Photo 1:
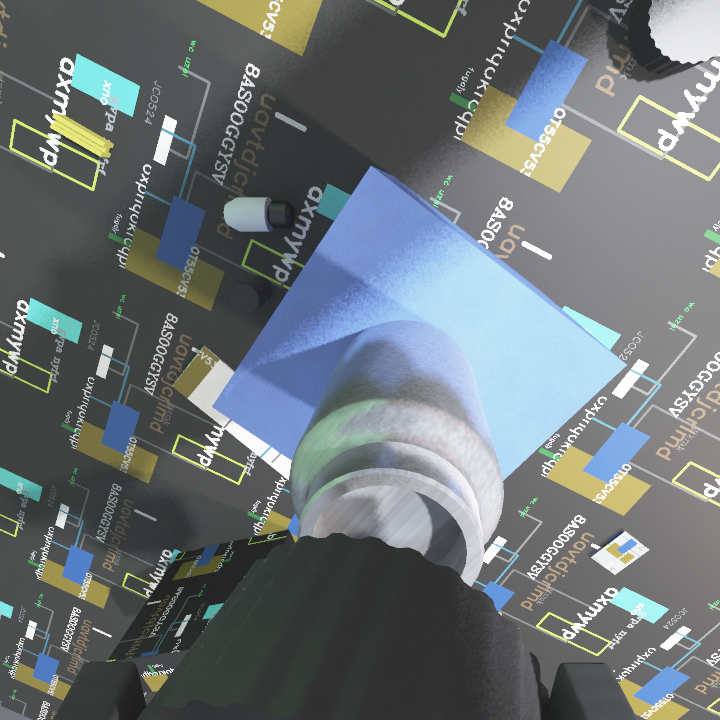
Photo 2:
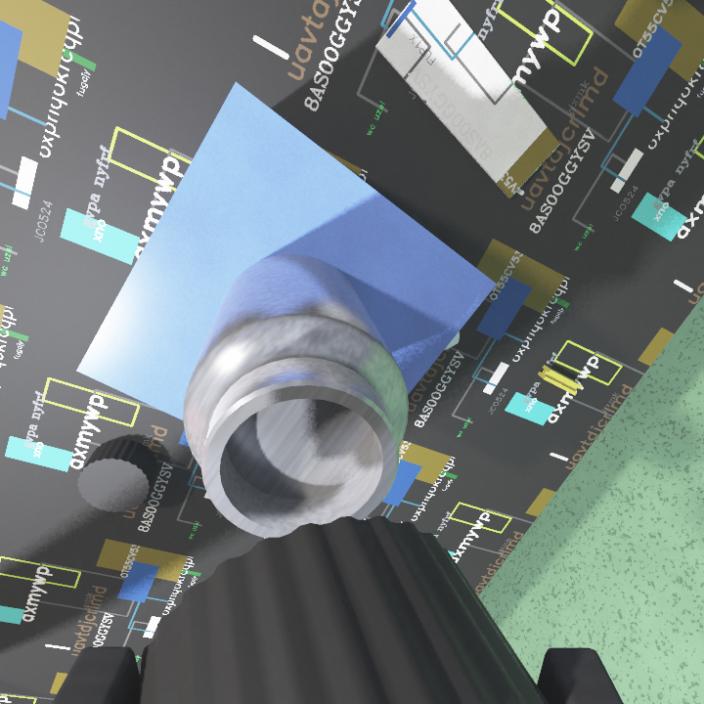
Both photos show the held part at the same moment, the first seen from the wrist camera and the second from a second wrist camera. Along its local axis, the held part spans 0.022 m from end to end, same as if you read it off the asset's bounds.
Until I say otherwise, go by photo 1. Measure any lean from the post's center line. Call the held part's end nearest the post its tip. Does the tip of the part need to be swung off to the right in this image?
No.
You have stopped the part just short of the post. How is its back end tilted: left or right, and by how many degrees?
Left, 11.5°
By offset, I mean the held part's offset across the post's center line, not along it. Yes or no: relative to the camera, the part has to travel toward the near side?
No
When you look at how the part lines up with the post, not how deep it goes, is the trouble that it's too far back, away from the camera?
No
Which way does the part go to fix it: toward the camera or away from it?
Away from the camera, 6.5 mm.
